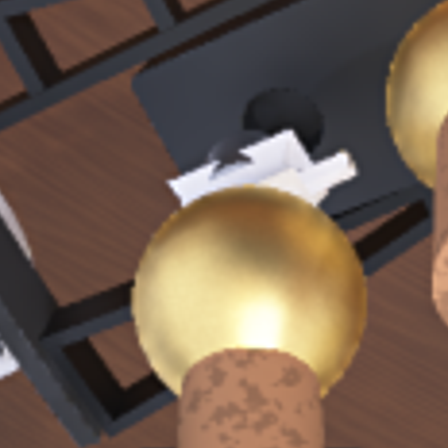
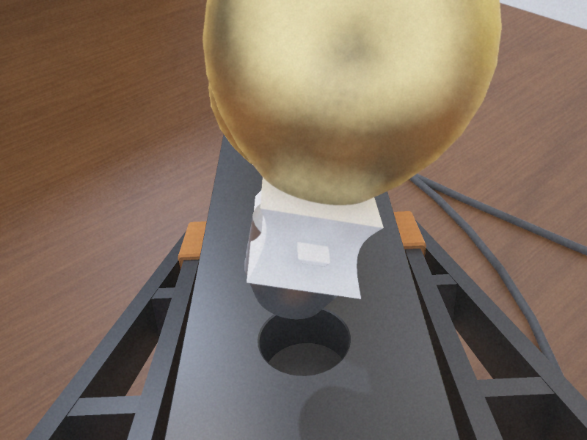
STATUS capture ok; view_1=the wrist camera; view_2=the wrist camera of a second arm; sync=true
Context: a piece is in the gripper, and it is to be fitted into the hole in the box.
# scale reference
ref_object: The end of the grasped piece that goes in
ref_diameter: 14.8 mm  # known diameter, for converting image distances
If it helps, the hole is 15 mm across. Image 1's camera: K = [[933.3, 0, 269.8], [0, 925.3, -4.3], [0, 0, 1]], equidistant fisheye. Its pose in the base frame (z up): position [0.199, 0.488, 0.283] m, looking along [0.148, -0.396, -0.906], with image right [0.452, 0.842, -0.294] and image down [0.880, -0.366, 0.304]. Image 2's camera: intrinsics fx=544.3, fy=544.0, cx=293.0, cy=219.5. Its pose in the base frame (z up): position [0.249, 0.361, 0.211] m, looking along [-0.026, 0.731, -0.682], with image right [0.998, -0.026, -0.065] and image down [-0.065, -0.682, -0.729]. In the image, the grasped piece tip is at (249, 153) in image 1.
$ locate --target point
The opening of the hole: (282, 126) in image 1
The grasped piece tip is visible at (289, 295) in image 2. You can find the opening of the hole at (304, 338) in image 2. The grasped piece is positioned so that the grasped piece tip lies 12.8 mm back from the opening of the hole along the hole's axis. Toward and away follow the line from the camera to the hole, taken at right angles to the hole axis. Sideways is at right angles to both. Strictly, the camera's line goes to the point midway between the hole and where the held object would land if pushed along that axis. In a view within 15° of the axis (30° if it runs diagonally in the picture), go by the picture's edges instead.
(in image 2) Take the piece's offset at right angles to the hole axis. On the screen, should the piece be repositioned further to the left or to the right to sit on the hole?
It should be repositioned further to the right.
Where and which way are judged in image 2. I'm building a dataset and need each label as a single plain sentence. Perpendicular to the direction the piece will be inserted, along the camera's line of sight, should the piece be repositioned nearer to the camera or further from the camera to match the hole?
It should be repositioned further from the camera.
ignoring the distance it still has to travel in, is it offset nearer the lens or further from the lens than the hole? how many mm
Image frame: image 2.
nearer the lens, 3 mm
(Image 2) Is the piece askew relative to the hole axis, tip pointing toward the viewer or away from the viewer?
Toward
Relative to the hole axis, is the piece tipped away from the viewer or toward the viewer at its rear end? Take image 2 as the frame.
Away
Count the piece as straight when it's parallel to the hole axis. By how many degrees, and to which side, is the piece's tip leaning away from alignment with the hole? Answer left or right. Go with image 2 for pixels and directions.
14 degrees, left
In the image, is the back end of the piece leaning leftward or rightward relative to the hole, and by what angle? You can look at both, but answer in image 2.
Rightward, 14°
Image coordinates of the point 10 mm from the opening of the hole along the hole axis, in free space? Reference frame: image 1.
(273, 149)
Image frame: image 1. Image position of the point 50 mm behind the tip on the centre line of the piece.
(250, 369)
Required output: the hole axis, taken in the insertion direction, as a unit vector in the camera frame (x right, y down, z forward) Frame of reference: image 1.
[0.17, -0.27, 0.95]
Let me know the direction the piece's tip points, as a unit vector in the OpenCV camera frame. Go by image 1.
[-0.02, -0.43, 0.90]
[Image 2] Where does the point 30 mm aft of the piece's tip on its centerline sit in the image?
(334, 102)
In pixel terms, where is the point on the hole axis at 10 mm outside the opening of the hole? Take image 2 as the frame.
(301, 294)
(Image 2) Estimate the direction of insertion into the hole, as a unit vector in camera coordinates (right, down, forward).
[0.05, 0.81, 0.58]
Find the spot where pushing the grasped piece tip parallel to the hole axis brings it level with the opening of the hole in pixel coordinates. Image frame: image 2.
(293, 353)
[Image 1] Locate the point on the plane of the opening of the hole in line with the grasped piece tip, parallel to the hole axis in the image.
(262, 124)
